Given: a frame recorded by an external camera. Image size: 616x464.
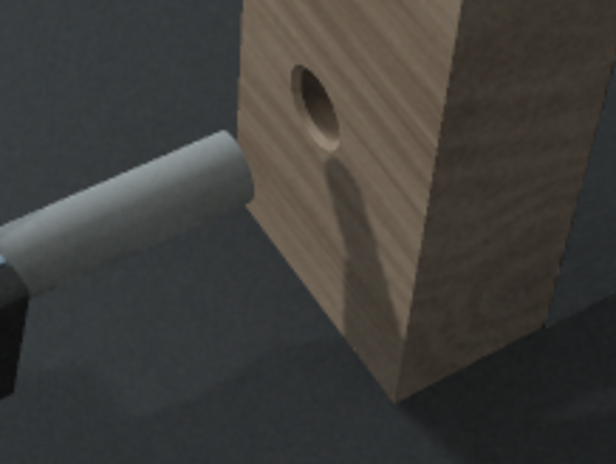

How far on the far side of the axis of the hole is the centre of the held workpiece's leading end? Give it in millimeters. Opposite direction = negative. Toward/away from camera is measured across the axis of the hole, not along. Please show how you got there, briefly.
Tip at (235, 166), hole at (314, 108)
Gap along the axis ≈ 15.1 mm
Pushed straight in, it lands at (324, 124)
Its miss has a component of 1.8 px toward the camera
Scale that way ≈ 2.62 px/mm
Offset = 1.8 / 2.62 = 0.7 mm
Answer: -0.7
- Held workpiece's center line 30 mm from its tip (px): (50, 247)
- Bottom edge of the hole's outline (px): (330, 143)
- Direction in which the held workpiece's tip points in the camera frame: [0.88, -0.42, 0.23]
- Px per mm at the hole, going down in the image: 7.0
